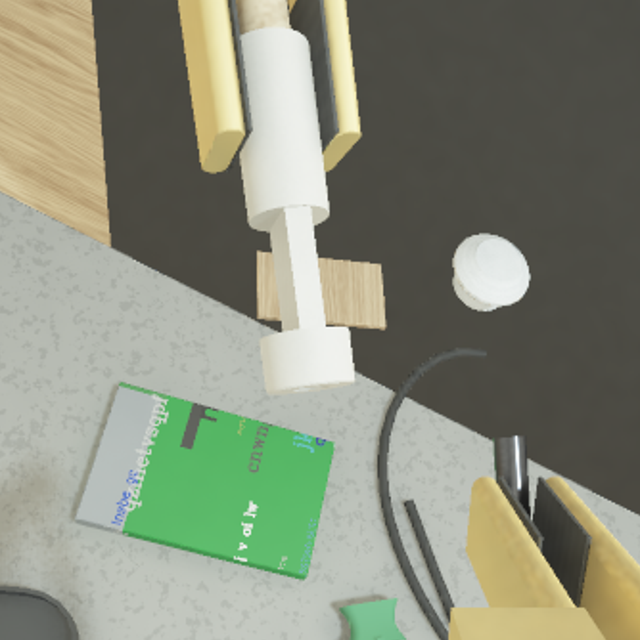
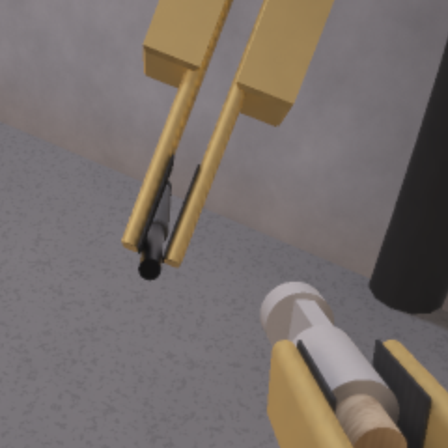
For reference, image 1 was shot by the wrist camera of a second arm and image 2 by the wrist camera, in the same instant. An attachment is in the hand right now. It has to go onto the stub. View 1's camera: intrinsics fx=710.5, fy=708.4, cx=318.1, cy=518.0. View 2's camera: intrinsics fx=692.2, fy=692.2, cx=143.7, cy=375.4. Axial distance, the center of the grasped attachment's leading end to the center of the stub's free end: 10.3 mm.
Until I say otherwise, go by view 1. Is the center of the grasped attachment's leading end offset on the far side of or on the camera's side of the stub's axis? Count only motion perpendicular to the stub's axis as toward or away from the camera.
camera's side

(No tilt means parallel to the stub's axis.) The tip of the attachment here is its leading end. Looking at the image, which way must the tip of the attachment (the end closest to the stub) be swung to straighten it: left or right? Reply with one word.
left

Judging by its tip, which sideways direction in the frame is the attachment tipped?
Right

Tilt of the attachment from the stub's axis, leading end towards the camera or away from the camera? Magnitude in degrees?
2° away

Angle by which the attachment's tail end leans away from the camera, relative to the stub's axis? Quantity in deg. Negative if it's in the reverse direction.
-2
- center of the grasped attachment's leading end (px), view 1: (310, 388)
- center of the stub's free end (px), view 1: (509, 437)
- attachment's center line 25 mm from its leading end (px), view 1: (290, 225)
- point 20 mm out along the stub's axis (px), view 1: (501, 314)
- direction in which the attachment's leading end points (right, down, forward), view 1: [0.13, 0.99, 0.11]
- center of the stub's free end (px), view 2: (149, 269)
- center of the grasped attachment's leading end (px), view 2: (292, 312)
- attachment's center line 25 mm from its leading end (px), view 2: (318, 354)
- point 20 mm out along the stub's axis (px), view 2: (145, 296)
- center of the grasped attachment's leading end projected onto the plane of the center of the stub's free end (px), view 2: (285, 298)
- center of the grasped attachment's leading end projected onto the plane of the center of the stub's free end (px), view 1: (316, 453)
